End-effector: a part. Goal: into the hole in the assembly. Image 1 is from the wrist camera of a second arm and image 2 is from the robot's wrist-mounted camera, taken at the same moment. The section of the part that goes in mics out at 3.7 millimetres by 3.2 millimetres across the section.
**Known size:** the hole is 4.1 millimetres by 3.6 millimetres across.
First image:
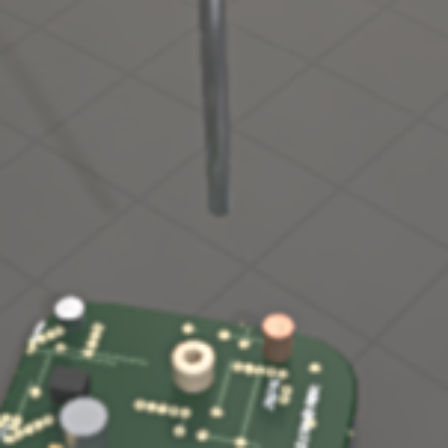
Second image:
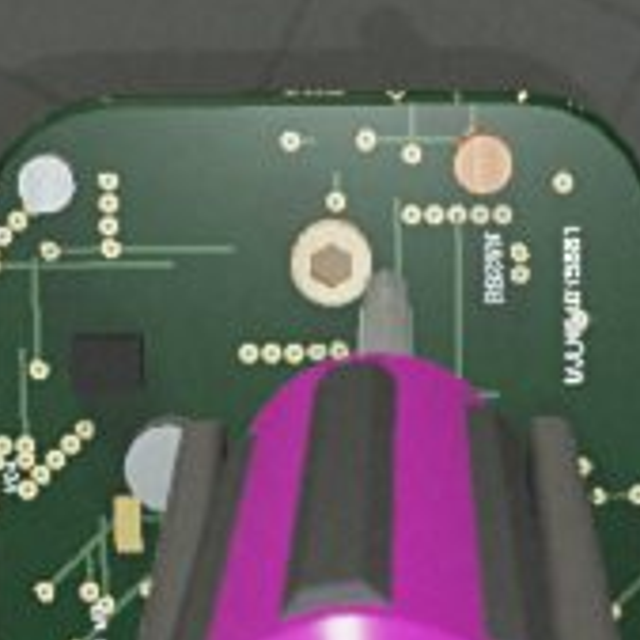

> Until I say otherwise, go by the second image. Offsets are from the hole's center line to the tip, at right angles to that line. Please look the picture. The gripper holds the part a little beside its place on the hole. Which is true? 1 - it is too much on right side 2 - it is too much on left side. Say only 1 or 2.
1

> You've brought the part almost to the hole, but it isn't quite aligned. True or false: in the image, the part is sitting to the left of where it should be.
False

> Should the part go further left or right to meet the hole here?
left

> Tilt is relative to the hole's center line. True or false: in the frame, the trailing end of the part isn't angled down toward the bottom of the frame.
False

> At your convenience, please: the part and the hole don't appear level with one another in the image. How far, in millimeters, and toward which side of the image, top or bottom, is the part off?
Toward the top, 1.8 mm

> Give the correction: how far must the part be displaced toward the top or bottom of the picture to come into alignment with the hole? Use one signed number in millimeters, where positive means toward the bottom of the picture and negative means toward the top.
+1.8 mm

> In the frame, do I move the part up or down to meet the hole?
down
